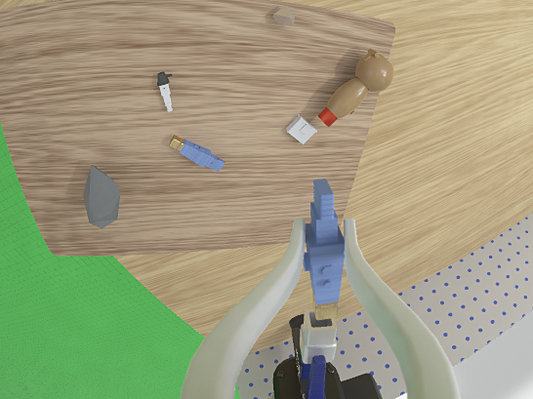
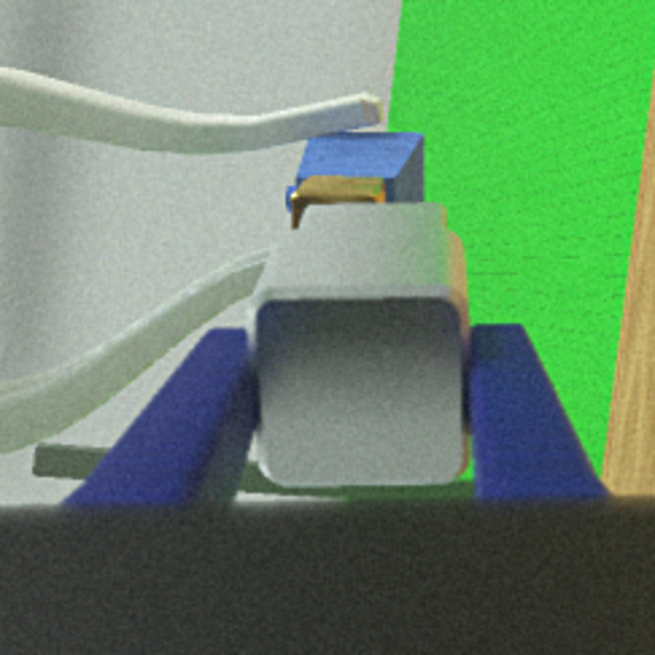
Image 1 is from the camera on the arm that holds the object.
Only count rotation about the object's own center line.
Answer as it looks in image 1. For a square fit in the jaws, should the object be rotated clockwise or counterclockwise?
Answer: Clockwise

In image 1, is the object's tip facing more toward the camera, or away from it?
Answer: Away

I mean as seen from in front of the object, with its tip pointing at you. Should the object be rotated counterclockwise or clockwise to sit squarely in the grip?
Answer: Counterclockwise

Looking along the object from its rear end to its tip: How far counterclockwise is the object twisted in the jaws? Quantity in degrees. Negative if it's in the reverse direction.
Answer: 12

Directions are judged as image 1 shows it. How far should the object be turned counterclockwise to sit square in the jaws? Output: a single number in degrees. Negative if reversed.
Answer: -12
